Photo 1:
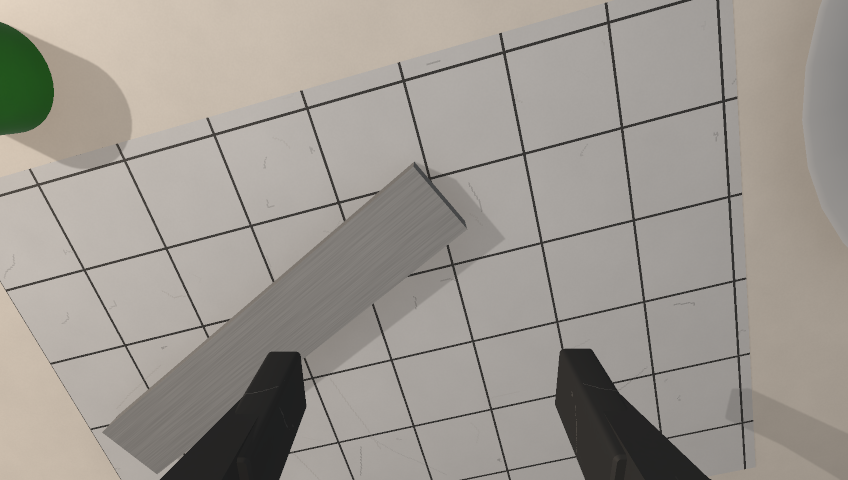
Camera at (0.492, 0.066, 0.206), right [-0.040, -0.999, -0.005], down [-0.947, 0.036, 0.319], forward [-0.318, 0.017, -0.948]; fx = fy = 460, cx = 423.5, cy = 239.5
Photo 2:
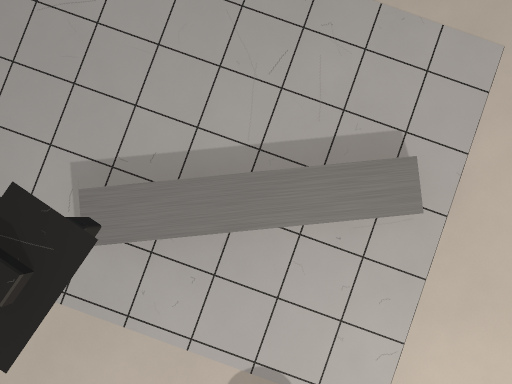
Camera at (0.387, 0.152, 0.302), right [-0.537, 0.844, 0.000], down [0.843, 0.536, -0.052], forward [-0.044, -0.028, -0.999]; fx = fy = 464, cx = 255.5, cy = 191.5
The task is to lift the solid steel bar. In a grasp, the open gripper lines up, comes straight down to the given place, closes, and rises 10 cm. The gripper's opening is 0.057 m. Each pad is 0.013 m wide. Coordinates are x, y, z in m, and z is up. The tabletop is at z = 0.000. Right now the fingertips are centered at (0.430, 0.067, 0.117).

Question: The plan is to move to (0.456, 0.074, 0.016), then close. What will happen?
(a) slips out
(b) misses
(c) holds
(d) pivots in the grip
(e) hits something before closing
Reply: b

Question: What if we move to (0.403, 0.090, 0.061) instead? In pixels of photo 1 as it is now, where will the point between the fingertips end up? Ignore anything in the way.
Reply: (368, 349)

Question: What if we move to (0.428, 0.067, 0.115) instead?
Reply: (430, 380)

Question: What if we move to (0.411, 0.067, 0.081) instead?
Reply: (431, 357)
